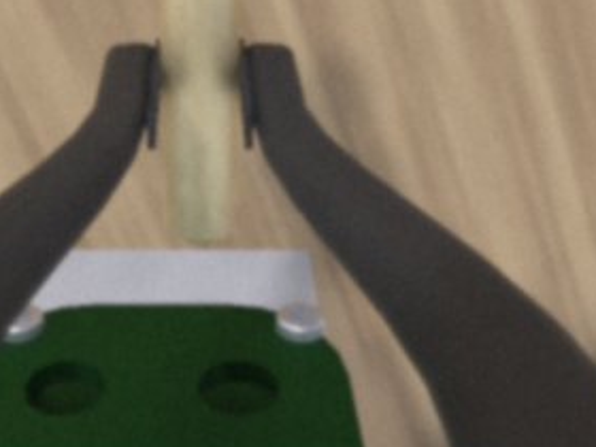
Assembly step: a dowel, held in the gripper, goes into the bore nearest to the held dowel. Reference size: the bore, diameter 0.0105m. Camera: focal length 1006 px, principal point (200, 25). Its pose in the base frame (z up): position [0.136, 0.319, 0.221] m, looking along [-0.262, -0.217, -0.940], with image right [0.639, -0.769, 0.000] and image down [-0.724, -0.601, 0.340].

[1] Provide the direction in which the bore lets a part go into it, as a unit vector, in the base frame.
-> [-0.77, -0.64, 0.00]
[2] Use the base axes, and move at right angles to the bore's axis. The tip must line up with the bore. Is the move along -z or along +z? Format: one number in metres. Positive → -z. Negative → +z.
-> -0.0059
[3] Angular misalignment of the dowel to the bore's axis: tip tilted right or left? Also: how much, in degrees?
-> 0 deg
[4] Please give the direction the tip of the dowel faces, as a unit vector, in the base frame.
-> [-0.77, -0.64, -0.05]
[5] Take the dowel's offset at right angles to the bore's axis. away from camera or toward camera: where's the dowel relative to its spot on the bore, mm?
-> away from camera, 5.8 mm
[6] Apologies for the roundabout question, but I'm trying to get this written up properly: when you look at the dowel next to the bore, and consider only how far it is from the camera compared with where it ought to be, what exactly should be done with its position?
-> Move it closer to the camera
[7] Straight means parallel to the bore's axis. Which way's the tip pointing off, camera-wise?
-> Away from the camera.
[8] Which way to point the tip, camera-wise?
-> Toward the camera.
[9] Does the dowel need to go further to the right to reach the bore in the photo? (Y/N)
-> Y
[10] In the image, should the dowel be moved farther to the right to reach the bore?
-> Yes
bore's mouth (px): (238, 386)
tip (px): (200, 228)
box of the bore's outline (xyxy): [198, 360, 279, 415]
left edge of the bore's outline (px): (197, 386)
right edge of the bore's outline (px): (279, 387)
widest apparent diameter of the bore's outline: 81 px
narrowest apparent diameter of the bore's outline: 55 px
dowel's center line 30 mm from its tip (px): (199, 11)
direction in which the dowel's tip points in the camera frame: [0.00, 0.92, 0.39]
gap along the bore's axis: 0.0198 m
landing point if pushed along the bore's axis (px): (200, 356)
